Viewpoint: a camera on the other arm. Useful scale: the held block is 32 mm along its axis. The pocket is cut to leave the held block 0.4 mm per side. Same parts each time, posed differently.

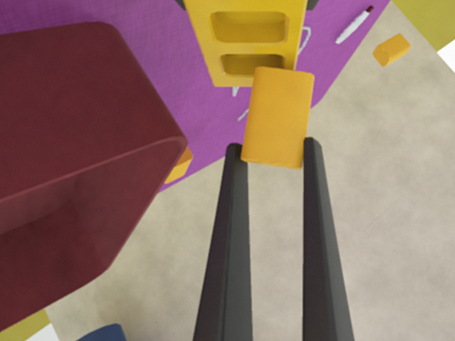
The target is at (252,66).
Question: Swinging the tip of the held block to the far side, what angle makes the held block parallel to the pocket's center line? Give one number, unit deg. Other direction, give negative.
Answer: 6
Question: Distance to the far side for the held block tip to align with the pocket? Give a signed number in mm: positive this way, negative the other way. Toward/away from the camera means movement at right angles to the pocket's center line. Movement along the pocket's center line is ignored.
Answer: -4
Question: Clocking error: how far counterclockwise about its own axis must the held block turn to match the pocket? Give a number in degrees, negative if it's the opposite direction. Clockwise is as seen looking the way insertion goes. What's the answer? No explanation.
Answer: -3
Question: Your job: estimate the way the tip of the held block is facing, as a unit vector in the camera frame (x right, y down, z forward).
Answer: [0.15, -0.97, 0.18]

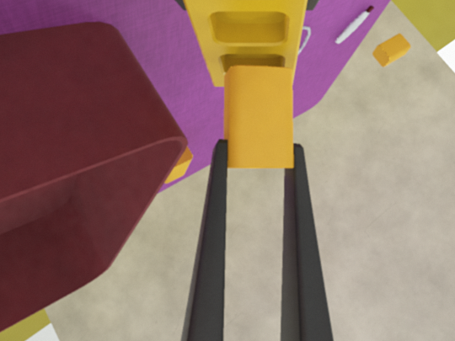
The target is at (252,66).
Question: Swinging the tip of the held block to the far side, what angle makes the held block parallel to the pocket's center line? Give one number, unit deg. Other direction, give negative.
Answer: 8
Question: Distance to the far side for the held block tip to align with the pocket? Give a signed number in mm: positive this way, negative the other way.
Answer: 6
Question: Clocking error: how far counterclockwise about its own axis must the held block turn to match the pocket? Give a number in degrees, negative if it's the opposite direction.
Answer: 13
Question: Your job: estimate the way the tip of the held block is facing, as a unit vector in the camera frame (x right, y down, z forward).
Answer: [0.00, -0.99, 0.15]

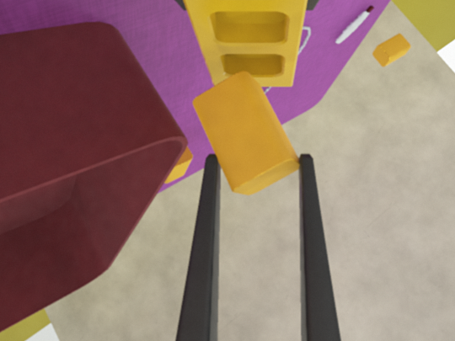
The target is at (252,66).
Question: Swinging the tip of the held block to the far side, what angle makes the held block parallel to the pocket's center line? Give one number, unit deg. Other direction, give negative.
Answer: -8
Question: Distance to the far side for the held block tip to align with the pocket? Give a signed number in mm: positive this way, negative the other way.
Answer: 5
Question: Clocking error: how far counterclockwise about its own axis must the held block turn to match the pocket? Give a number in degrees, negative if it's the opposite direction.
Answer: -16
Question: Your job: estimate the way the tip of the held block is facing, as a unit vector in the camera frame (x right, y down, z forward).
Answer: [-0.43, -0.83, 0.35]

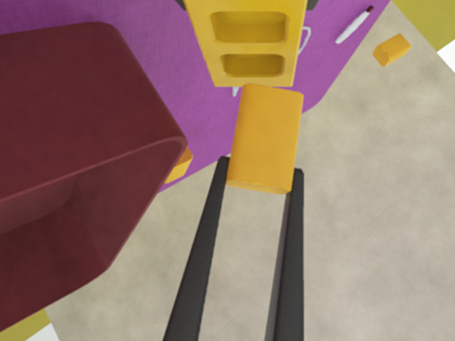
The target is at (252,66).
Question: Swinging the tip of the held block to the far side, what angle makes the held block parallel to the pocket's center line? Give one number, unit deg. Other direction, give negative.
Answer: 0
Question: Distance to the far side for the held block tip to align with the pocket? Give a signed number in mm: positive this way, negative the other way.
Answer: -1
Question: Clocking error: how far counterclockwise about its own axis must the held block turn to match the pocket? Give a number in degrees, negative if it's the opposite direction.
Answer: 5
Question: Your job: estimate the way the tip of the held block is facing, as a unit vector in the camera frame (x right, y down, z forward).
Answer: [0.15, -0.95, 0.28]

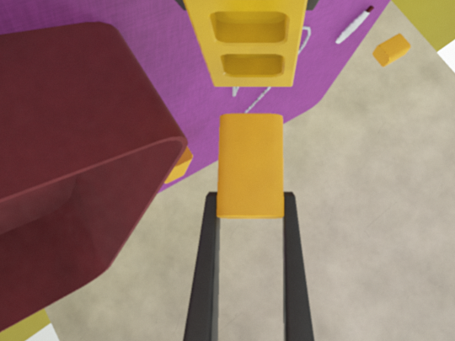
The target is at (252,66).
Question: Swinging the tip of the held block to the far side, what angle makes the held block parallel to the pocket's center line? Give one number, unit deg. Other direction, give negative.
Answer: 0
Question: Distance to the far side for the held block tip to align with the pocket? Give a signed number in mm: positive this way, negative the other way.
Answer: 0
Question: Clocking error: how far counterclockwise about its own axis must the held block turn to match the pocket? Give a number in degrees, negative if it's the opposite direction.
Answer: 0
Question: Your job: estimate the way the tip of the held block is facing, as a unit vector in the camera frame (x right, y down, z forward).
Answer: [0.00, -0.96, 0.28]

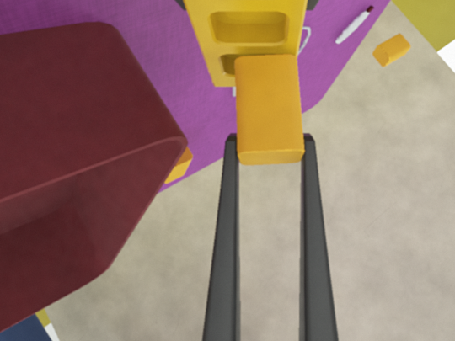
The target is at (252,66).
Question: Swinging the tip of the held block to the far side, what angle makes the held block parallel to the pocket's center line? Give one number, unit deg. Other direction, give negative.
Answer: -2
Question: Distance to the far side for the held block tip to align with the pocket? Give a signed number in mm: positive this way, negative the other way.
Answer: 4
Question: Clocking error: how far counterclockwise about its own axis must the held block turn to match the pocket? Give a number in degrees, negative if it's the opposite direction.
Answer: 0
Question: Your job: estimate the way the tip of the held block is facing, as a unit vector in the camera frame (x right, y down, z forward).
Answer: [-0.05, -0.95, 0.32]

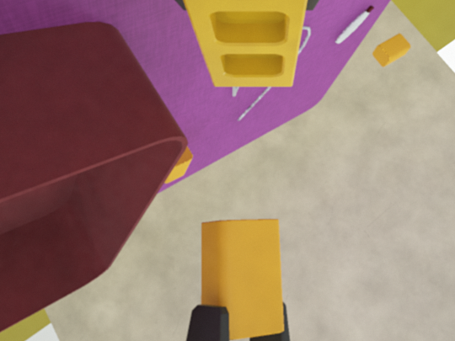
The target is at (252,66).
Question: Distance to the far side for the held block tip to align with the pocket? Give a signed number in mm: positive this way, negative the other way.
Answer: 0
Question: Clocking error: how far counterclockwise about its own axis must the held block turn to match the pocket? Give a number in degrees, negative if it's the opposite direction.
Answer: 27
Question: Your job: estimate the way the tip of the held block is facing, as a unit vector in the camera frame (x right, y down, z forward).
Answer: [-0.04, -0.96, 0.28]

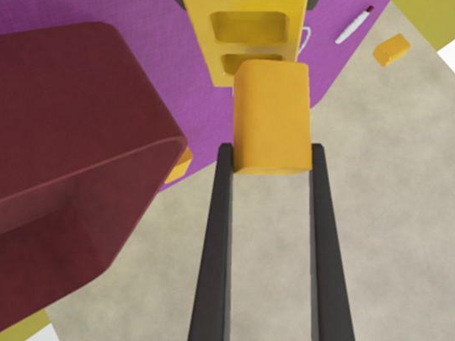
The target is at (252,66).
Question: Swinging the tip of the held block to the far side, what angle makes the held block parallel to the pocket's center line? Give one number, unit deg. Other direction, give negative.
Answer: 2
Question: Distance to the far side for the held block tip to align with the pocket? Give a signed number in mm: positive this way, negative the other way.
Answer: 14
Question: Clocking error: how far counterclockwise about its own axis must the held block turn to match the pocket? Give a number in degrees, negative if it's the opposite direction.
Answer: 15
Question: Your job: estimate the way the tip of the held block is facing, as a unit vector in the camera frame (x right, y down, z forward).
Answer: [-0.02, -0.97, 0.25]
